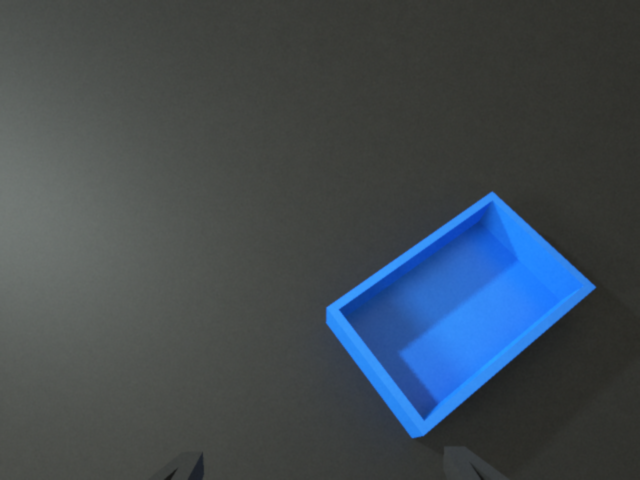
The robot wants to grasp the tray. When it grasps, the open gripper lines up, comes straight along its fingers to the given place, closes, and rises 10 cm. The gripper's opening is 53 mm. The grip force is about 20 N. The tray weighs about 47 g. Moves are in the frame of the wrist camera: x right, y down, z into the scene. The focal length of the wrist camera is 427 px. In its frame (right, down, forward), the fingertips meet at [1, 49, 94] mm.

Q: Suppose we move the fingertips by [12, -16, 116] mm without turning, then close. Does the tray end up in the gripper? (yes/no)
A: yes
